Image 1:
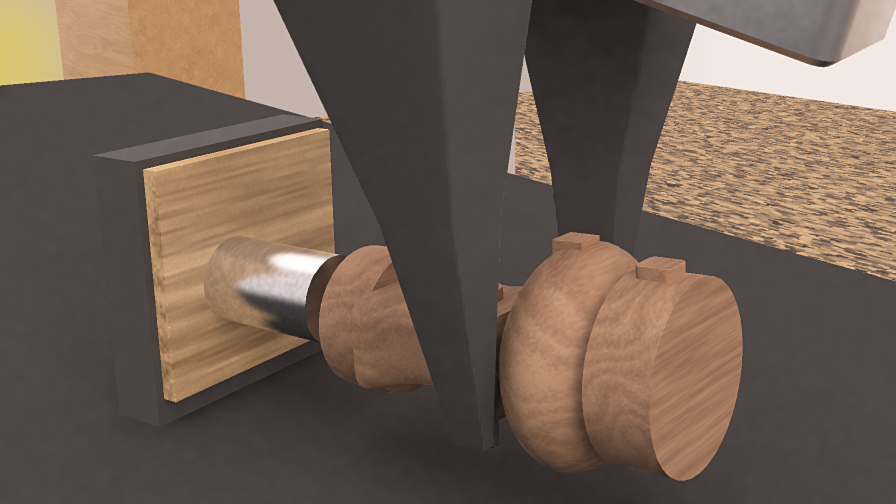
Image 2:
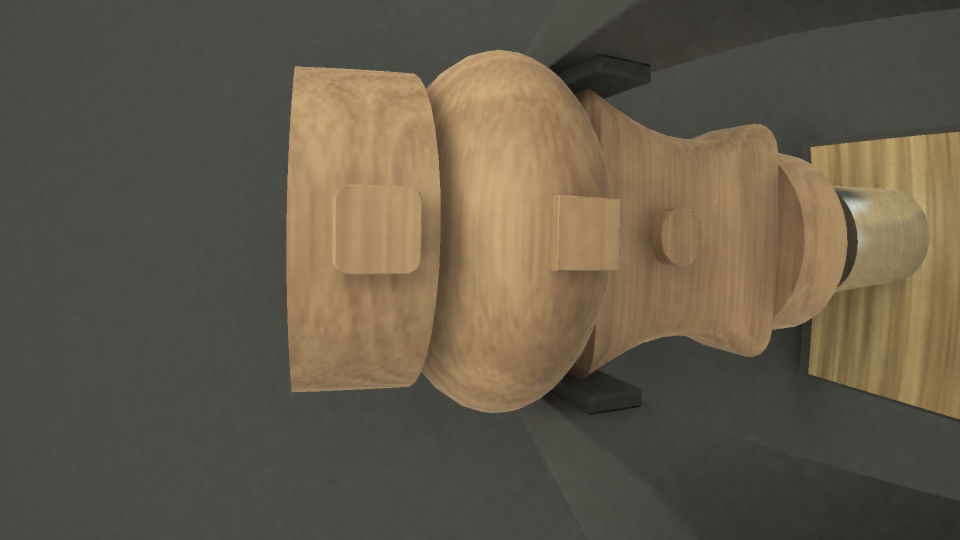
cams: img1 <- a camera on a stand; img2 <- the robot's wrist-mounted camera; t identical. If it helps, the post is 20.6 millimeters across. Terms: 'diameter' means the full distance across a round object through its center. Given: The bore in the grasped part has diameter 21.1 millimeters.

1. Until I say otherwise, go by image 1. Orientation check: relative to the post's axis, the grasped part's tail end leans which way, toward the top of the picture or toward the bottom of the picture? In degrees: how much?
up, 1 degree
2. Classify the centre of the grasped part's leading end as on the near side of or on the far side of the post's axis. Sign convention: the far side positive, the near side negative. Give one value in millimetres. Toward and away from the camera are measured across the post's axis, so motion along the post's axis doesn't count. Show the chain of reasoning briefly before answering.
Image 1: leading end at x=367, y=314, post at x=334, y=299
Image 2: leading end at x=777, y=241, post at x=814, y=239
Let g be the gap along the axis, d the offset away from image 1's camera, and s the offset downward in image 1
s ≈ 1.7 mm
In image 1 it looks 7.7 mm out along the axis: 0.79 g + 0.61 d = 7.7
In image 2 it looks -0.1 mm across the axis (down is positive): 0.88 d - 0.48 s = -0.1
Solving: g = 9.1 mm, d = 0.8 mm
So: 0.8
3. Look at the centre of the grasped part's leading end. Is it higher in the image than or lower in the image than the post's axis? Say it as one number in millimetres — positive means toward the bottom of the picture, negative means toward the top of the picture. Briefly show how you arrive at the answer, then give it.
Leading end at x=367, y=314, post at x=334, y=299
Gap along the axis ≈ 9.2 mm
Pushed straight on, it lands at x=335, y=307
Its miss has a component of 7.3 px toward the bottom of the picture
Scale that way ≈ 4.4 px/mm
Offset = 7.3 / 4.4 = 1.7 mm
So: 1.7
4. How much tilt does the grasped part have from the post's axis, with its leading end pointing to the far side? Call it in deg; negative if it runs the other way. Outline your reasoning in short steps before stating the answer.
If it were straight, the grasped part would be seen about 54° from end-on
It's seen about 49° from end-on
Its tail end leans 54 - 49 = 5° to the near side, so its leading end points to the far side
So: 5
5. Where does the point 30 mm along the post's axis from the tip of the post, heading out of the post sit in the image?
x=443, y=323
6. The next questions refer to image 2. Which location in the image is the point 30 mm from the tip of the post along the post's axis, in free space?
x=699, y=246
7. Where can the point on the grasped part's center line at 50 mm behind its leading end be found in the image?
x=530, y=232
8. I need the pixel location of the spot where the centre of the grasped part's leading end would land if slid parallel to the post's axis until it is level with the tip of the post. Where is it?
x=807, y=239
